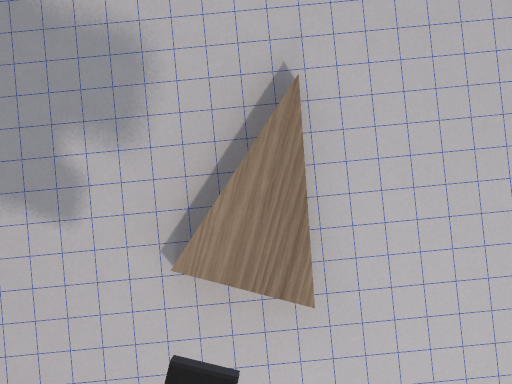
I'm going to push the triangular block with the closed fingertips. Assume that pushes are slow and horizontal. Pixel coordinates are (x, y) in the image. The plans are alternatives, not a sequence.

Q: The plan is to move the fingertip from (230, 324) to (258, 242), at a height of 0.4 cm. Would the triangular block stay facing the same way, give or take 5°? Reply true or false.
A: true

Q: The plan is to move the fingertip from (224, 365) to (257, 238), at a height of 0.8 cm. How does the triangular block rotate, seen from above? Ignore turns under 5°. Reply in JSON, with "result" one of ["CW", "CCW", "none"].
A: {"result": "none"}

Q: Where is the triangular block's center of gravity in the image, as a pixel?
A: (261, 217)

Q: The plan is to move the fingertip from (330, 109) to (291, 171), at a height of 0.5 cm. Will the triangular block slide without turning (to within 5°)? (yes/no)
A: no

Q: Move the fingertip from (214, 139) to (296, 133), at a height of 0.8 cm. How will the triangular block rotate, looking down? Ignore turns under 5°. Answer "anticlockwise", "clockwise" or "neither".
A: clockwise

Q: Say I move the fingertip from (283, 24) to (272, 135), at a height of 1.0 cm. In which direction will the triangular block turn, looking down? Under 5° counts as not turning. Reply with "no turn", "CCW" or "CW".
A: CW
